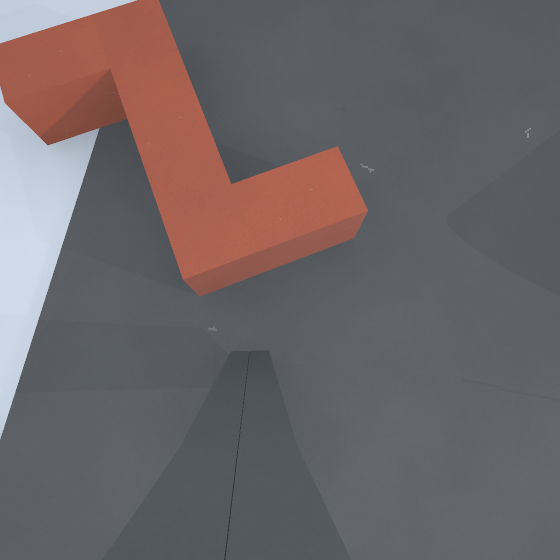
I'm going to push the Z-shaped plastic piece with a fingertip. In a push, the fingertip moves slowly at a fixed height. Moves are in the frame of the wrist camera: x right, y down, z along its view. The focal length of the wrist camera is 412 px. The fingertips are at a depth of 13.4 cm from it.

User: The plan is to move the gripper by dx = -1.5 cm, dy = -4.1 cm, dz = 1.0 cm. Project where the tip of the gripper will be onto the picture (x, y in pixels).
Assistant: [210, 246]

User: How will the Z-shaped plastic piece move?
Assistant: It slides along with almost no turn.
